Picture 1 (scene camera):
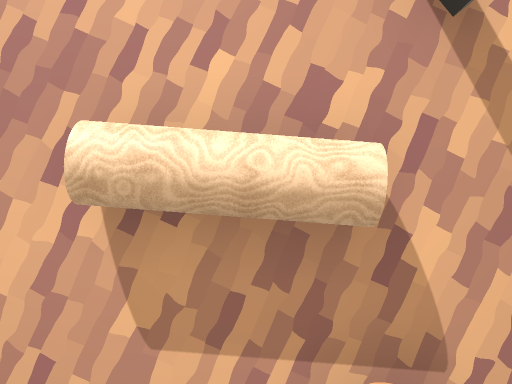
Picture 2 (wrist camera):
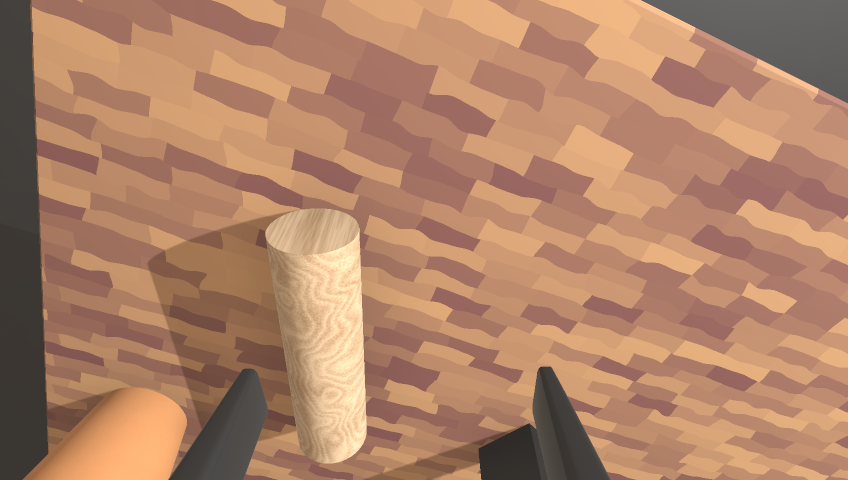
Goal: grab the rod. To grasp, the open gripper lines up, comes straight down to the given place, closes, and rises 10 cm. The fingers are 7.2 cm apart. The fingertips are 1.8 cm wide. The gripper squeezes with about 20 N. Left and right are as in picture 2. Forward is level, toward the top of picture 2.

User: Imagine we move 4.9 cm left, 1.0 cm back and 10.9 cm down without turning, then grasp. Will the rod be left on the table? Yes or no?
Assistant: No
